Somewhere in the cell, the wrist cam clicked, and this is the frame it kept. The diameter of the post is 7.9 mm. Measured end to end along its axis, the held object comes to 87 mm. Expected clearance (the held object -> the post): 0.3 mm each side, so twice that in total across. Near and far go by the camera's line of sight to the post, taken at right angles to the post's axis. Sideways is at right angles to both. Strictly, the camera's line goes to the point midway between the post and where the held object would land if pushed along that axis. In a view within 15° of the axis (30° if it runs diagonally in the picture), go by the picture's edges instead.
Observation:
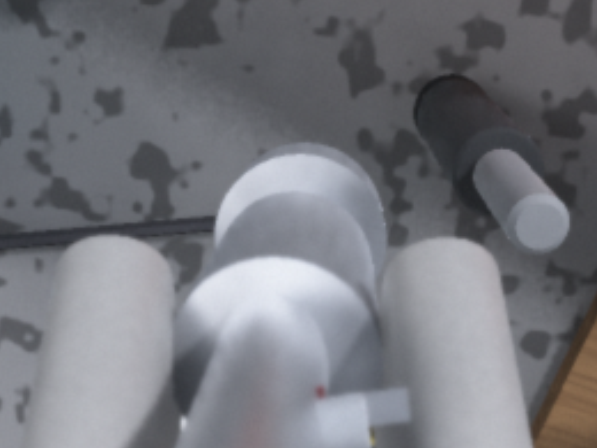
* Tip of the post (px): (539, 226)
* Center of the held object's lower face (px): (304, 221)
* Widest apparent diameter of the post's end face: 49 px
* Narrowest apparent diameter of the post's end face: 45 px
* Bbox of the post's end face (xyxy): [515, 203, 563, 249]
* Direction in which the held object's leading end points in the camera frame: [0.04, -0.25, 0.97]
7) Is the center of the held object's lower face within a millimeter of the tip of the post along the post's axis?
No
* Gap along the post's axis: 9 mm
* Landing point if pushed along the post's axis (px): (302, 201)
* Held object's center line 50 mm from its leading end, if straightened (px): (317, 405)
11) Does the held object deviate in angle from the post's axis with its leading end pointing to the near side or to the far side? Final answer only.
Far side
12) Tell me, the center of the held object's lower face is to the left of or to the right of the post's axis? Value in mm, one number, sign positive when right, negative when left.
-25
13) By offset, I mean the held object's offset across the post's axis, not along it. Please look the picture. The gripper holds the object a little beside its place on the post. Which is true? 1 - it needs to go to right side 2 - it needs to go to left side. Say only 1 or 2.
1
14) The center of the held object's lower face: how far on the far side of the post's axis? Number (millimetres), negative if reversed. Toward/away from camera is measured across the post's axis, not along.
-15
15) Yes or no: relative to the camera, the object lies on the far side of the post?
No
